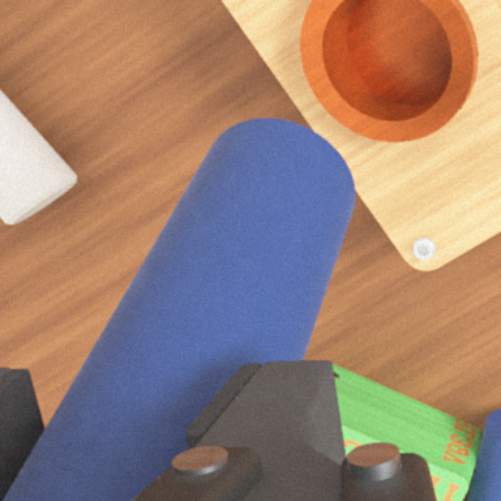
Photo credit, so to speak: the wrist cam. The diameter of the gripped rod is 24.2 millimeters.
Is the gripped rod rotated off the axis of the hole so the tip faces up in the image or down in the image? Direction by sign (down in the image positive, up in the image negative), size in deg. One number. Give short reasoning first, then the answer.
Tip at x=281, y=185
50 mm back along its center line: x=195, y=374
If it were straight, that would be at x=157, y=282
The difference has a component of 99.0 px down in the image
At about 7.48 px/mm, that's 99.0 / 7.48 = 13.2 mm
Its rear end leans asin(13.2 / 50) = 15° that way, so its tip points up in the image
Final answer: -15
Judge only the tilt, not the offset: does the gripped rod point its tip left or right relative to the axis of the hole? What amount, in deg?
2 degrees left
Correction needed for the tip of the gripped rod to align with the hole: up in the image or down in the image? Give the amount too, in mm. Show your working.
Tip at x=281, y=185, hole at x=387, y=56
Gap along the axis ≈ 53.4 mm
Pushed straight in, it lands at x=358, y=124
Its miss has a component of 68.8 px down in the image
Scale that way ≈ 4.9 px/mm
Offset = 68.8 / 4.9 = 14.0 mm
Final answer: 14.0 mm up
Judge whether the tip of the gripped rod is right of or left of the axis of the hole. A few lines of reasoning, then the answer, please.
Tip at x=281, y=185, hole at x=387, y=56
Gap along the axis ≈ 53.4 mm
Pushed straight in, it lands at x=358, y=124
Its miss has a component of 35.8 px left
Scale that way ≈ 4.79 px/mm
Offset = 35.8 / 4.79 = 7.5 mm
Final answer: left
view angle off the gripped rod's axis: 33 degrees
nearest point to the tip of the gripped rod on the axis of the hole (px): x=315, y=99
